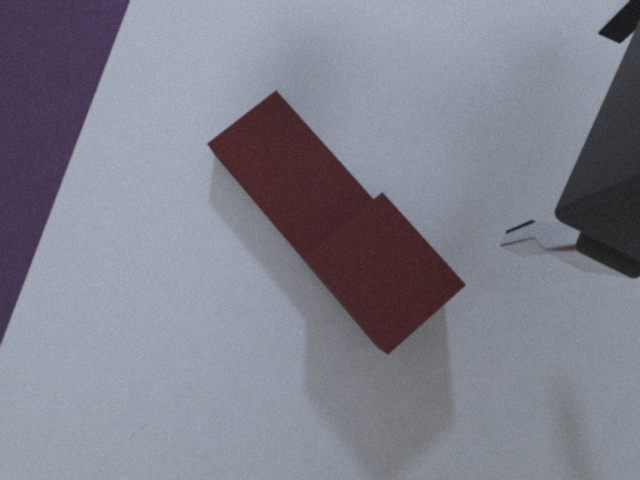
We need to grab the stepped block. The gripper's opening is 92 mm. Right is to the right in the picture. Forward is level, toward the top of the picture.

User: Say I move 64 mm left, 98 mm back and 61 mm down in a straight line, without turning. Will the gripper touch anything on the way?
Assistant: Yes
